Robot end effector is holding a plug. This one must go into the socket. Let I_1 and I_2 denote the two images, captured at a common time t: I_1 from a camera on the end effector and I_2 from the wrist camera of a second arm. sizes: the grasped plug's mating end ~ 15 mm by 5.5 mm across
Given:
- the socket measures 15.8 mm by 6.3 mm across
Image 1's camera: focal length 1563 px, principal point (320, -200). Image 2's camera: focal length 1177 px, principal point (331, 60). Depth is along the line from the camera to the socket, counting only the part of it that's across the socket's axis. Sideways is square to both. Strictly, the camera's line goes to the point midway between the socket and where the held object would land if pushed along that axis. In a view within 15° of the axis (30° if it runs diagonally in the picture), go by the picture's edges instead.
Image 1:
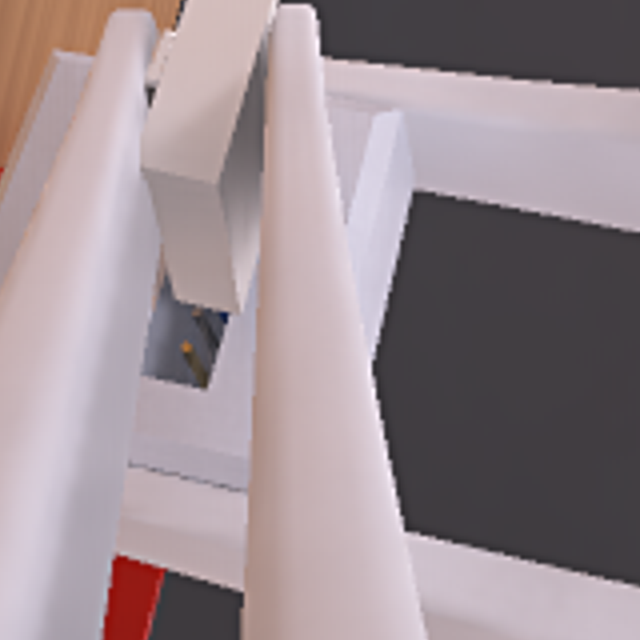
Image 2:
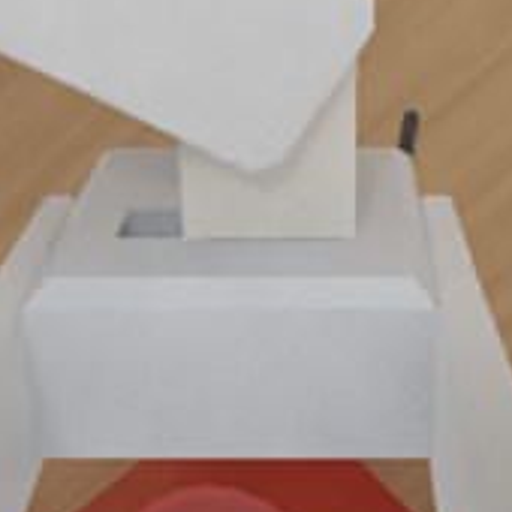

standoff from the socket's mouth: 0 mm
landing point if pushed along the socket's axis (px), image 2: (270, 229)
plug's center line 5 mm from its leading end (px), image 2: (269, 175)
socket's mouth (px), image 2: (208, 223)

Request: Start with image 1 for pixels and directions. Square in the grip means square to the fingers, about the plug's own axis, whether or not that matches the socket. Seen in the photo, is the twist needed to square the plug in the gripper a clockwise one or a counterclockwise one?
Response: It's a counterclockwise twist.

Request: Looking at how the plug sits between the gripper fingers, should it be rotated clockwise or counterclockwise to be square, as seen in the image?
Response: Counterclockwise

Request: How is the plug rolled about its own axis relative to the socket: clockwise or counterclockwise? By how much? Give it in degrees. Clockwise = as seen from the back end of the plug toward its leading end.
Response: 1 degree counterclockwise
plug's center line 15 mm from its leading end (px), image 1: (221, 144)
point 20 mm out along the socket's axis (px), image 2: (201, 9)
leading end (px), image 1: (233, 222)

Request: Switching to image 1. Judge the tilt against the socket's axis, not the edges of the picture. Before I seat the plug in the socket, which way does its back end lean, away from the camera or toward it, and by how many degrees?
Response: Toward the camera, by 4 degrees.

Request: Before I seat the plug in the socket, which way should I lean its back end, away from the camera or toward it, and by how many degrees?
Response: Away from the camera, by 4 degrees.

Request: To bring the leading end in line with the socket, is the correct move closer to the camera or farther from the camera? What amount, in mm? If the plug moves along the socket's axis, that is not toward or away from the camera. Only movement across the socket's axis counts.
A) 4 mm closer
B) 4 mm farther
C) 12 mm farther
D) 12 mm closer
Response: A

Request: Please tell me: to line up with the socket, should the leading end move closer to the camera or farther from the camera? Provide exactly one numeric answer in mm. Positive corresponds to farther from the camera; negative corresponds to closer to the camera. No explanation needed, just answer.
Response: -4
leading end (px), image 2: (270, 224)
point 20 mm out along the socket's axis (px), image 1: (147, 179)
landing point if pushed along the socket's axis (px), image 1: (234, 224)
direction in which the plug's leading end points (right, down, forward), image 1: [0.02, 0.61, 0.79]
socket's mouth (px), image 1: (199, 287)
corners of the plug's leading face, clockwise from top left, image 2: (190, 209), (353, 208), (355, 240), (184, 241)
